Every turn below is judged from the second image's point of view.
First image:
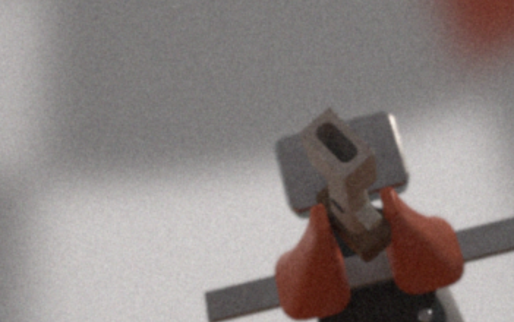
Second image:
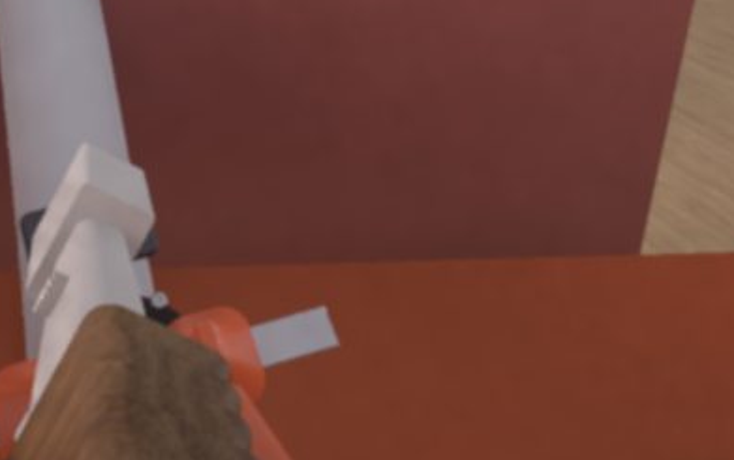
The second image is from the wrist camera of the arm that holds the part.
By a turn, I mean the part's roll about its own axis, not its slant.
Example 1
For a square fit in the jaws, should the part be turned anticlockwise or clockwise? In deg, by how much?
anticlockwise, 28 degrees

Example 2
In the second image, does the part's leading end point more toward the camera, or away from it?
away

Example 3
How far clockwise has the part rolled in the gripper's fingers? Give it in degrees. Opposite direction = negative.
28
